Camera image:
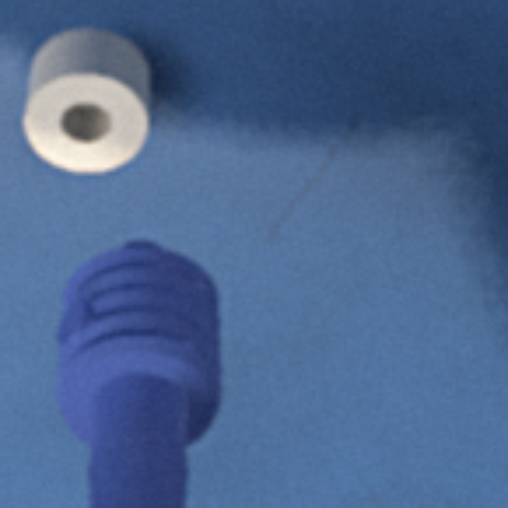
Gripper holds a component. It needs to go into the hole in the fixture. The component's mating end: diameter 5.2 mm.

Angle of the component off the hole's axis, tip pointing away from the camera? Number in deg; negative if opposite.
0
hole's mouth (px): (86, 123)
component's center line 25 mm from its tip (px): (138, 467)
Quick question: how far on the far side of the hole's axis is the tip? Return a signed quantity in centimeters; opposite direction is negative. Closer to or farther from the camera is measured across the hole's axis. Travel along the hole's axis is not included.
-0.4
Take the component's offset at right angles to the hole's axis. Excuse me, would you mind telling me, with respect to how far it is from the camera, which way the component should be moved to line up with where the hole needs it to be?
Farther from the camera
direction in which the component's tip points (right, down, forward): [-0.01, -0.60, 0.80]
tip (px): (141, 259)
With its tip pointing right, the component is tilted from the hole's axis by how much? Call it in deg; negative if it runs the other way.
-1
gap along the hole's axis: 2.5 cm
